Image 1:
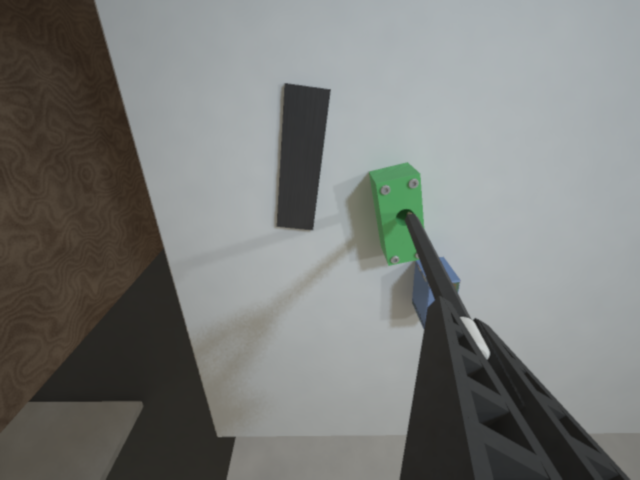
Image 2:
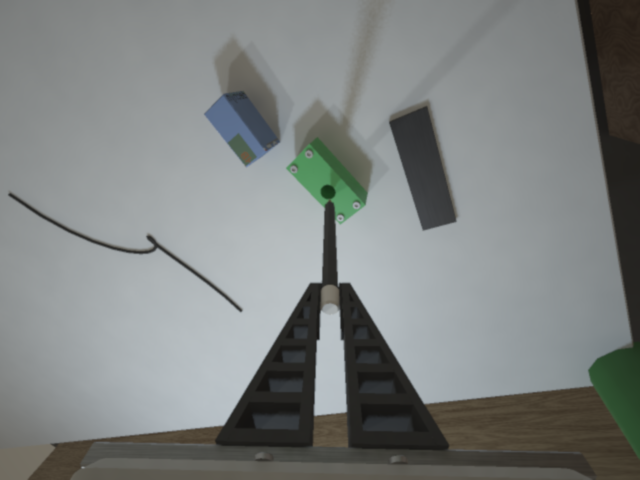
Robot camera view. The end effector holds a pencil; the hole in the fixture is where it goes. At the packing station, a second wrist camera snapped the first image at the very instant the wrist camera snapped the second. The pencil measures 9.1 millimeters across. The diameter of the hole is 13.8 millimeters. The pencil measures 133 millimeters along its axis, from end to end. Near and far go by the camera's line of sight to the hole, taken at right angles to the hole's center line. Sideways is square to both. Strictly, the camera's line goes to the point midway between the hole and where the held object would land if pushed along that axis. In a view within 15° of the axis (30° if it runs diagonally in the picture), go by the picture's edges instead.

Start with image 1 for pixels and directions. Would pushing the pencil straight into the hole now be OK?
Not yet. Swing the pencil's back end 9.0° right and 5.5° down in the image, pivoting on its leading end. Shift the pencil 6 mm down in the image. Then guide it straight in.
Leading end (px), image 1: [408, 212]
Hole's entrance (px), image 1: [405, 217]
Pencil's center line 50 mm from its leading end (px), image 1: [421, 241]
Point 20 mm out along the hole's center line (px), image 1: [413, 230]
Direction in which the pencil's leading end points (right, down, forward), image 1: [0.14, -0.40, 0.91]
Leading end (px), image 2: [329, 199]
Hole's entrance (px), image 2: [327, 192]
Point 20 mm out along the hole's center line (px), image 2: [323, 201]
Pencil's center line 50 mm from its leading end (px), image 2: [329, 226]
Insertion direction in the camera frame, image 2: [0.21, -0.50, 0.84]
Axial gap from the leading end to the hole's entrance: 4 mm
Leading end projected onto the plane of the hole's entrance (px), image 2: [330, 197]
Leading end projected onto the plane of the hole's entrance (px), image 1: [406, 210]

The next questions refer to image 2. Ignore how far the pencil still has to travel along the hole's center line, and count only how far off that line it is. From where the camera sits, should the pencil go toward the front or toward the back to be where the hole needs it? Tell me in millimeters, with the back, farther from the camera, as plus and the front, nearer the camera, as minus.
-4 mm

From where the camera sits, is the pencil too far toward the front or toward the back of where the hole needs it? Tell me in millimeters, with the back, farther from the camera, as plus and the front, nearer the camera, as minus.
+4 mm
